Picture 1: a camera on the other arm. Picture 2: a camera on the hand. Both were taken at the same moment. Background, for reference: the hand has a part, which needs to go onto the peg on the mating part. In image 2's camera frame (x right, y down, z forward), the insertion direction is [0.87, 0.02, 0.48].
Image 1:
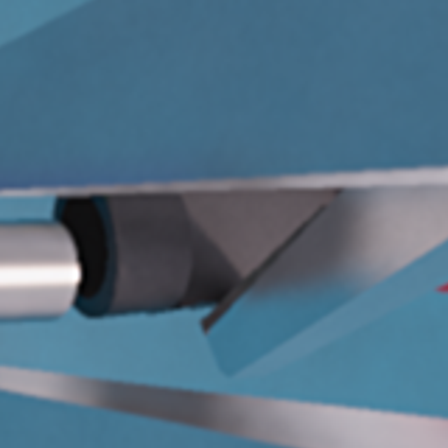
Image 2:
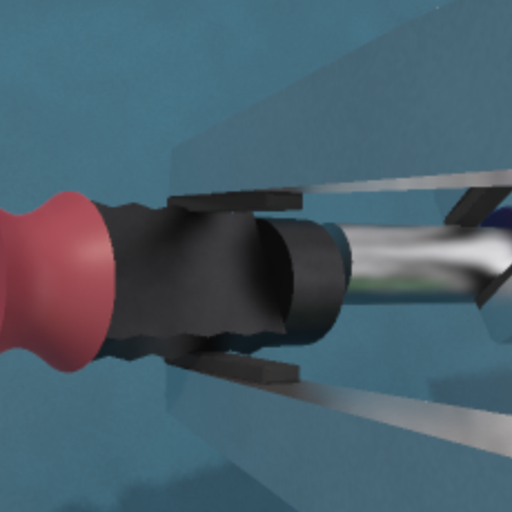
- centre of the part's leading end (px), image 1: (82, 244)
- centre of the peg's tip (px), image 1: (47, 270)
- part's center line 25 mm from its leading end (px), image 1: (266, 226)
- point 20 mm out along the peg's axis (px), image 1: (186, 266)
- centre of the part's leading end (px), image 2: (302, 282)
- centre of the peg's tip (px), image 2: (327, 263)
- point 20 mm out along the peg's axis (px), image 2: (204, 262)
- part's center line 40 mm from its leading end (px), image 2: (50, 281)
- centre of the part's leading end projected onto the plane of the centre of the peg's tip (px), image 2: (332, 282)
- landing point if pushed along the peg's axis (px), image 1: (45, 245)

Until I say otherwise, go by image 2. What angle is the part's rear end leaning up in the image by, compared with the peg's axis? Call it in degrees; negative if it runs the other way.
0

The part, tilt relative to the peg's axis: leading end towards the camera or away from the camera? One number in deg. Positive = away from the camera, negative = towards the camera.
9

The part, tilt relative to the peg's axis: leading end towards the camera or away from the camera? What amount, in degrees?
away, 9°

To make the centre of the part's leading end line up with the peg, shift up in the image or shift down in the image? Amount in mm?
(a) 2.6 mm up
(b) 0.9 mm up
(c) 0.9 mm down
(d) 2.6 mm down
a

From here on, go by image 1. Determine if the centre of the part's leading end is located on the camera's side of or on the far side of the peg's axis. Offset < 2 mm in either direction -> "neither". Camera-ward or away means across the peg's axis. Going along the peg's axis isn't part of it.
neither
